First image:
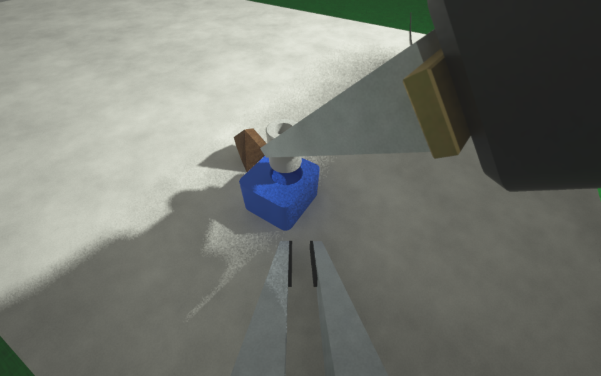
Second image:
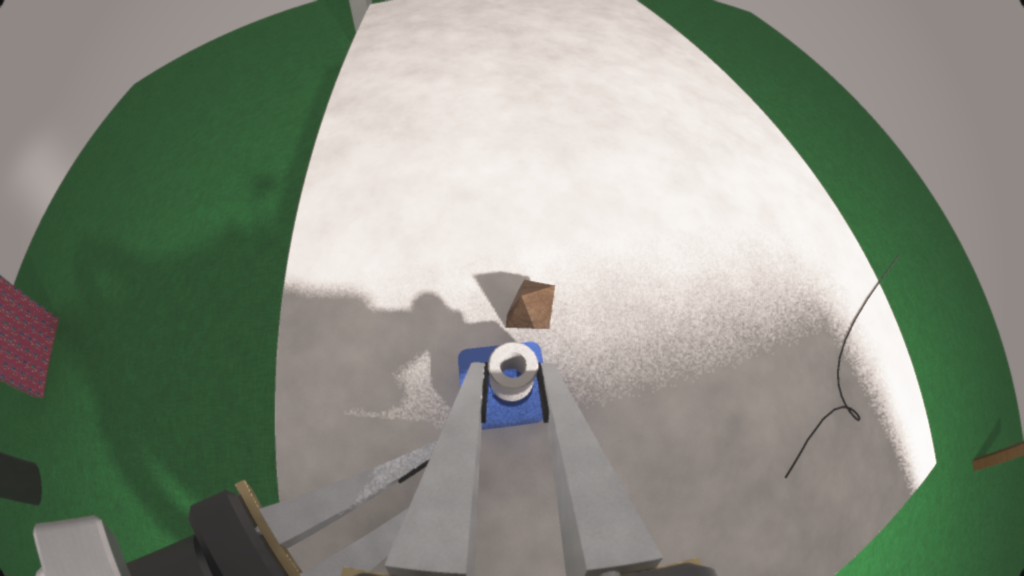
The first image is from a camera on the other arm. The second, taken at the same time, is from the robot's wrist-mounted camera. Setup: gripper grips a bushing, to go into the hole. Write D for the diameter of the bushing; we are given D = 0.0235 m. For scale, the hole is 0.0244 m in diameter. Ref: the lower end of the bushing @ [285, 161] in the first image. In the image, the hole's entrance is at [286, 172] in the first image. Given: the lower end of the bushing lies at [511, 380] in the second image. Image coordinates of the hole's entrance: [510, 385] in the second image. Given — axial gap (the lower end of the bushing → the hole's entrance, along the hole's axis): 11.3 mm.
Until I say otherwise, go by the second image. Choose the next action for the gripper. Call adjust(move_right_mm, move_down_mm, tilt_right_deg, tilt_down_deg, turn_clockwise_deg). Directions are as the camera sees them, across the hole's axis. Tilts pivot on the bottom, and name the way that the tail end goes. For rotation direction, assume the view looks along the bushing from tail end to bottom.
adjust(0.0, 0.4, 0, 0, 0)
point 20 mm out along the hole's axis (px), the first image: [285, 152]
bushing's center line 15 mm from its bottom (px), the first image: [284, 145]
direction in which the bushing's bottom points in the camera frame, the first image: [-0.01, 0.65, 0.76]
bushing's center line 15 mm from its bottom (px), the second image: [512, 372]
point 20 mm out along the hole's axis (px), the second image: [512, 376]
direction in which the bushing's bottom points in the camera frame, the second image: [-0.03, 0.48, 0.88]
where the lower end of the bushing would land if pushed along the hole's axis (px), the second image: [510, 384]
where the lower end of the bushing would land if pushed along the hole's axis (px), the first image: [285, 172]
